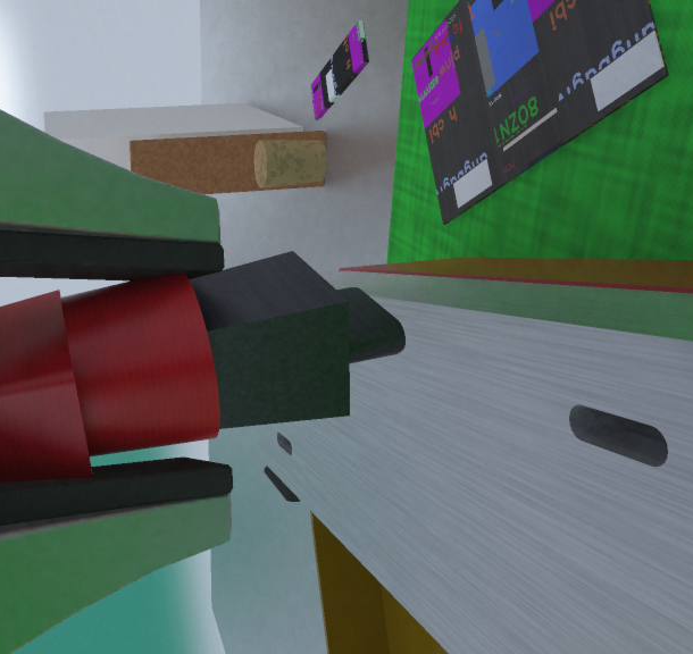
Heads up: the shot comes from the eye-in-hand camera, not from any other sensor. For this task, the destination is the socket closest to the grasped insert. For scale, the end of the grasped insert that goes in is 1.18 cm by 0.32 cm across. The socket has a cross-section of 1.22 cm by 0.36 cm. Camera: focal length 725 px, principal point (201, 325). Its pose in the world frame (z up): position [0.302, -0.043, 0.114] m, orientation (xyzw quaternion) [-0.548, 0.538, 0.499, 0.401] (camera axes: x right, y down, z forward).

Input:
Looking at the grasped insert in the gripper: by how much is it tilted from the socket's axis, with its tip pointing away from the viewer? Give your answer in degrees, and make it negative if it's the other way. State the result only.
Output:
-1

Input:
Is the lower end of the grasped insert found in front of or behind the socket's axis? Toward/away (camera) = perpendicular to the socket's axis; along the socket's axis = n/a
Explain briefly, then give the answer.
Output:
Tip at (377, 317), socket at (614, 433)
Gap along the axis ≈ 19.0 mm
Pushed straight in, it lands at (551, 299)
Its miss has a component of 37.3 px away from the viewer
Scale that way ≈ 7.0 px/mm
Offset = 37.3 / 7.0 = 5.3 mm
Answer: behind

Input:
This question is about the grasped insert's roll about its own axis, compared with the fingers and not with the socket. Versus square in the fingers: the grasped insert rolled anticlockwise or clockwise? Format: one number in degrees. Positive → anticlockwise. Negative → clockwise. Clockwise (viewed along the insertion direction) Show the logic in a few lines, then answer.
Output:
Across its tip, its midline runs from (377, 331) to (378, 303)
Square in the fingers, that would run from (380, 333) to (374, 302)
So it's rolled about 28° clockwise
Answer: -28

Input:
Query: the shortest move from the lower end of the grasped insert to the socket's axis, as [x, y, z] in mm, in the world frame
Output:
[-12.0, -8.4, 0.0]

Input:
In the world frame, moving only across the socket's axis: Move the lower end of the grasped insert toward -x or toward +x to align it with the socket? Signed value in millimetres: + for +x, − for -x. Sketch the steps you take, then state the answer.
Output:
Move toward the bottom of the picture ≈ 13.6 mm, along [-0.97, -0.23, 0.00]
Move away from the viewer ≈ -5.3 mm, along [-0.23, 0.97, 0.00]
x: 13.6 × -0.97 + -5.3 × -0.23 = -12.0 mm
Answer: -12.0

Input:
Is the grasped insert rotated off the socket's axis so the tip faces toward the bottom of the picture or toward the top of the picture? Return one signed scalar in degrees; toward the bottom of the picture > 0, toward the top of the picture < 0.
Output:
-5

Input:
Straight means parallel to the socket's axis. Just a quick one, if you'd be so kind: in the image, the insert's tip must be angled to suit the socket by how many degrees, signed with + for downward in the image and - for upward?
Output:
+5°

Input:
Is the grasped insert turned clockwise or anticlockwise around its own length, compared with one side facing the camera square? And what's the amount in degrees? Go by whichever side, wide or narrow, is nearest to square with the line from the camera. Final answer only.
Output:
clockwise, 28°

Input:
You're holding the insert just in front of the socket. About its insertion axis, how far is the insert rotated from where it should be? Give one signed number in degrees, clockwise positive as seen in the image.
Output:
+18°

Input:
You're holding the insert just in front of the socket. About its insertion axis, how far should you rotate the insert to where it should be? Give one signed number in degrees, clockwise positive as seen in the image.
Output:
-18°

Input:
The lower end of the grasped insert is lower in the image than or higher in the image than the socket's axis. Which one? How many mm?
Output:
higher, 13.6 mm

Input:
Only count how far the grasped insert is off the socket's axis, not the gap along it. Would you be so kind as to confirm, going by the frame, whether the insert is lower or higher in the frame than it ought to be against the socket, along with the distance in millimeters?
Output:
Higher, 13.6 mm

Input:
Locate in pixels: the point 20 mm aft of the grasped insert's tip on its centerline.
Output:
(178, 355)

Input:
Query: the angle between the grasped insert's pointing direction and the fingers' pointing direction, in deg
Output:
23°

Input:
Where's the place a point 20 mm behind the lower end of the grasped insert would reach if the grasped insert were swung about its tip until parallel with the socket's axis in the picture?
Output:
(176, 338)

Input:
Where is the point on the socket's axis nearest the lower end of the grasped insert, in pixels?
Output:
(425, 460)
